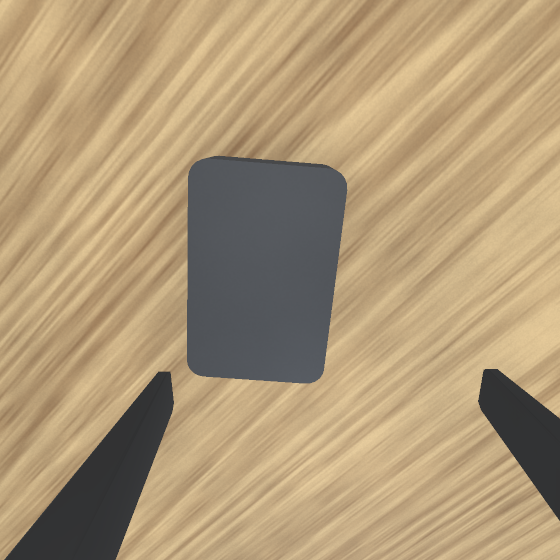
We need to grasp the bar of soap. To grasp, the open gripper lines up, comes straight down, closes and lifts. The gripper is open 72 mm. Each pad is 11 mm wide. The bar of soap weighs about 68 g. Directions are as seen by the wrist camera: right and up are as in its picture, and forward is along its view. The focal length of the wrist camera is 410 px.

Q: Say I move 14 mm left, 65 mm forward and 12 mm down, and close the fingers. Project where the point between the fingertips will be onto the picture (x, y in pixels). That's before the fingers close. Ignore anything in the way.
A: (272, 374)

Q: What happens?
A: A finger catches its edge, and pushes it aside.

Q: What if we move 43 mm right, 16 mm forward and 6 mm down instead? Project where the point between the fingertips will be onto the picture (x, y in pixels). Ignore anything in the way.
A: (476, 393)

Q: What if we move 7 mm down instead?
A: (326, 416)
